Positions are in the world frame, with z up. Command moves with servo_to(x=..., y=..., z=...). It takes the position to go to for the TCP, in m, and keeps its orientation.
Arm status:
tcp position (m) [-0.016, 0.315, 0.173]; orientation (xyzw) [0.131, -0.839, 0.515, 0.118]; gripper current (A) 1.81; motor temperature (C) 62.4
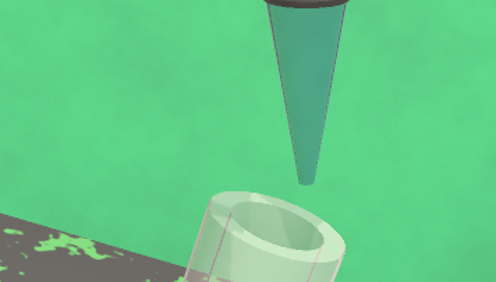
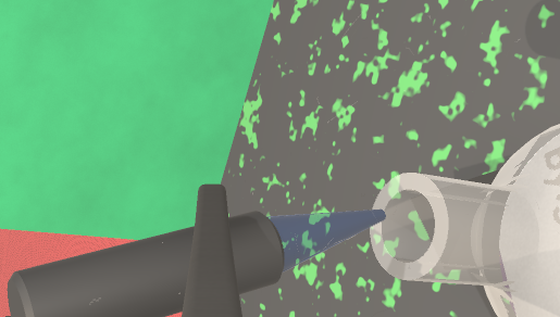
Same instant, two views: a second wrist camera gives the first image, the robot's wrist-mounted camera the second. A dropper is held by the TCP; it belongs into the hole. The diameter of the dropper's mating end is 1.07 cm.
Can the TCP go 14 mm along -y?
servo_to(x=-0.016, y=0.301, z=0.173)
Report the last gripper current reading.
1.81 A
